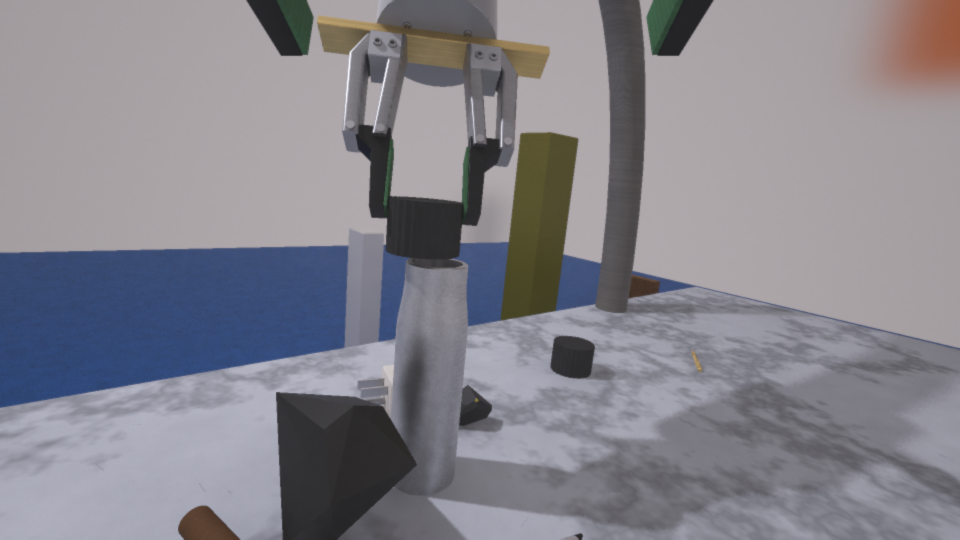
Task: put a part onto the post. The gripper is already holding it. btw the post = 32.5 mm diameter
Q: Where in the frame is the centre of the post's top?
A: x=437, y=262

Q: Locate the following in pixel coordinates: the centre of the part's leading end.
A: x=422, y=252

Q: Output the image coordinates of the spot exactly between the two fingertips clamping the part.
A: x=425, y=215

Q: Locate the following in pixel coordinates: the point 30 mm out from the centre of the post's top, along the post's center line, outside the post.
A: x=441, y=204

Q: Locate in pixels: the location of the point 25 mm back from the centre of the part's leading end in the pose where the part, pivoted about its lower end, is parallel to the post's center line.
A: x=426, y=204

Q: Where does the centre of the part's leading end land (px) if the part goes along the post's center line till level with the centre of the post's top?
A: x=422, y=260

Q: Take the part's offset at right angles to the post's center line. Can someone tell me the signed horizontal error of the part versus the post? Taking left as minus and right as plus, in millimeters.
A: -8 mm

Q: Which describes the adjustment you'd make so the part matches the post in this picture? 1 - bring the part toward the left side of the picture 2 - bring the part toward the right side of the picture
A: 2

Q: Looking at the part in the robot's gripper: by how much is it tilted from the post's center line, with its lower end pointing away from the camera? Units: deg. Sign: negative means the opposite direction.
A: 0

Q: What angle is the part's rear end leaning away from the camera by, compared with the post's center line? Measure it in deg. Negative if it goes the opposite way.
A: 0

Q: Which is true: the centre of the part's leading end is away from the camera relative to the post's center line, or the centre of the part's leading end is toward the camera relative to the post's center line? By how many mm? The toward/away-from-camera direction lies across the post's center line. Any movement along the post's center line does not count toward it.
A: Hard to tell from this view: probably between 2 mm toward and 10 mm away. I'd look again from closer, or from another side.
